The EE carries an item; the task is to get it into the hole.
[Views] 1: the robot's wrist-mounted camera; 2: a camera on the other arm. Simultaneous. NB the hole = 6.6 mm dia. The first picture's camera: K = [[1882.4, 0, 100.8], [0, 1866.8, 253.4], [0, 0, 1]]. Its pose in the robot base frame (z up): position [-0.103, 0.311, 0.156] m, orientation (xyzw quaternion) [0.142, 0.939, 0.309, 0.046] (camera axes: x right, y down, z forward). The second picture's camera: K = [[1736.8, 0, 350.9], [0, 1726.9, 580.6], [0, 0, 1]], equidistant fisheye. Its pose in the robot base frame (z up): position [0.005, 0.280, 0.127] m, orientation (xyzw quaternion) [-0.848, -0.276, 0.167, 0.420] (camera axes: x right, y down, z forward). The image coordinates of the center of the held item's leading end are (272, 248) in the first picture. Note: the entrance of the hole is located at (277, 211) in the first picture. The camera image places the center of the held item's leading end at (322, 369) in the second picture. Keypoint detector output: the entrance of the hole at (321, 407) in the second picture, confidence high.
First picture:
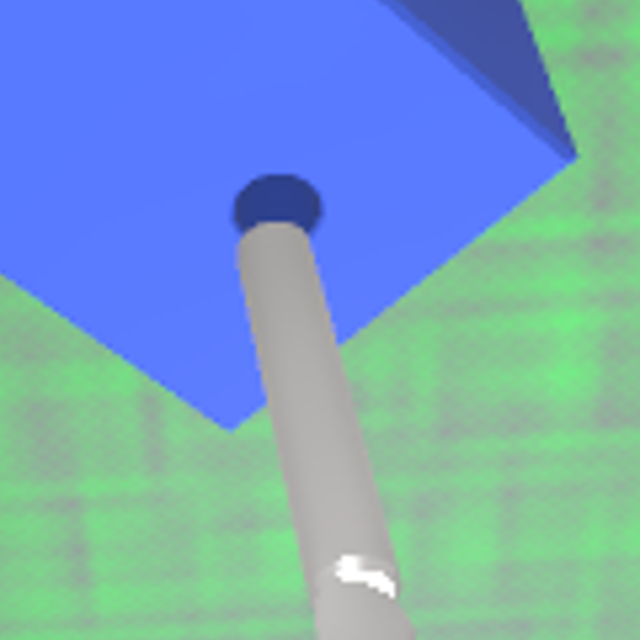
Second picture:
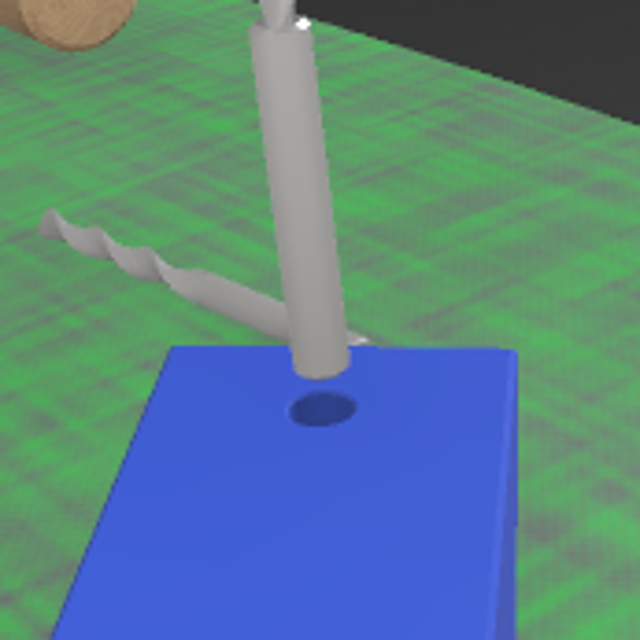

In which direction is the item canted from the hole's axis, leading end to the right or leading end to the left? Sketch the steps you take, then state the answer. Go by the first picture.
Leading end at (272, 248)
30 mm back along its center line: (340, 529)
If it were straight, that would be at (308, 536)
The difference has a component of 32.4 px to the right
At about 16.49 px/mm, that's 32.4 / 16.49 = 2.0 mm
Its rear end leans asin(2.0 / 30) = 4° that way, so its leading end points to the left
=> Left
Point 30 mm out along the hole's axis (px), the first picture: (313, 483)
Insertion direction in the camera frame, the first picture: [0.00, -0.59, 0.81]
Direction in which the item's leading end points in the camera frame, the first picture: [-0.06, -0.58, 0.81]
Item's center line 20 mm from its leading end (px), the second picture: (298, 180)
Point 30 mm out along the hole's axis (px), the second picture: (301, 128)
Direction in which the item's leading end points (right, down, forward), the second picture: [0.10, 0.83, 0.55]
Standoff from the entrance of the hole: 4.7 mm
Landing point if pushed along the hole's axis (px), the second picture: (325, 410)
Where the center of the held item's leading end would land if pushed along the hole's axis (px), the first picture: (267, 212)
